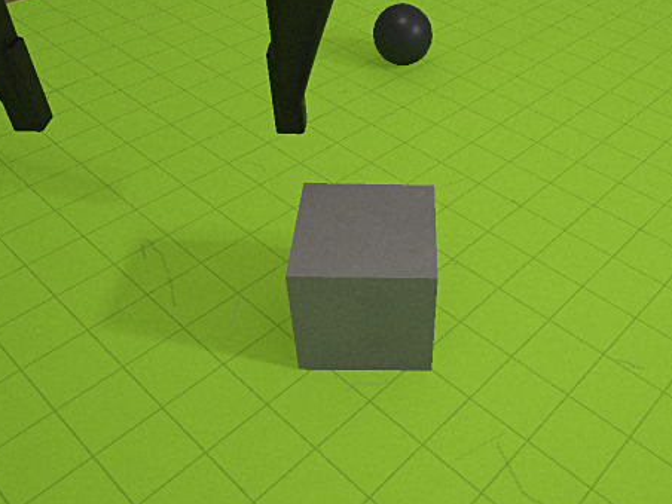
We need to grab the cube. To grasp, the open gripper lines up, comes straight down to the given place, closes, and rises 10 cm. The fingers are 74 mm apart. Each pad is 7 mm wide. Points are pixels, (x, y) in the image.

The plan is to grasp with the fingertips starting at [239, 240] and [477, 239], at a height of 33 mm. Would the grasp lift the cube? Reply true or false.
true
